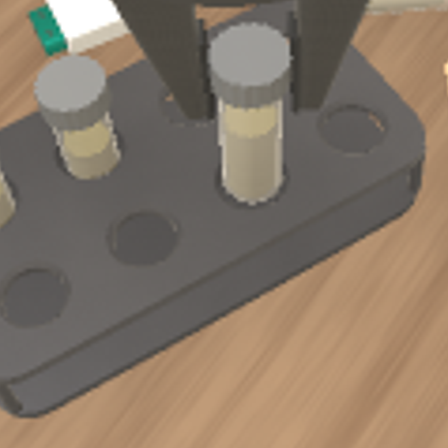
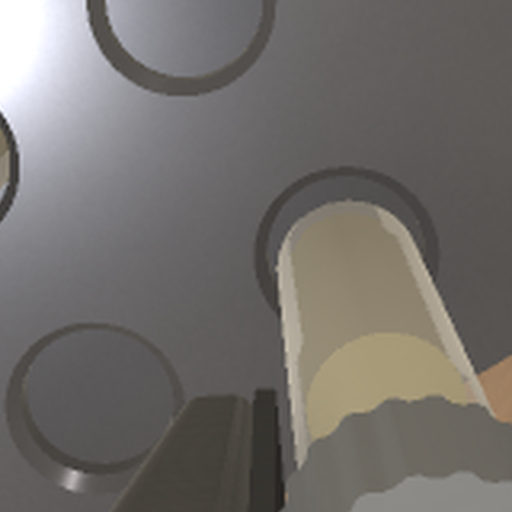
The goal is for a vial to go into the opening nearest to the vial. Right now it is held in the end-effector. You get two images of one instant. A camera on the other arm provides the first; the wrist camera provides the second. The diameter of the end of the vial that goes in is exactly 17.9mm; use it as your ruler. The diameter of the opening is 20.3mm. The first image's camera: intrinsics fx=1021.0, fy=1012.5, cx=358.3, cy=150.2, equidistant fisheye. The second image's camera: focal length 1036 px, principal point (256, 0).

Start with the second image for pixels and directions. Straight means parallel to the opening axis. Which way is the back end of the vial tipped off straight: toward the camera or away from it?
The back end is tipped away from the camera.

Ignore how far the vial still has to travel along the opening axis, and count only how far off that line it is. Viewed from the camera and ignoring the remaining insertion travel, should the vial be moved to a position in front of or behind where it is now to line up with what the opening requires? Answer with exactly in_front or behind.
in_front

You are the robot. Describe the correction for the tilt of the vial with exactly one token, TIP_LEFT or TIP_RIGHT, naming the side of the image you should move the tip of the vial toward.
TIP_RIGHT
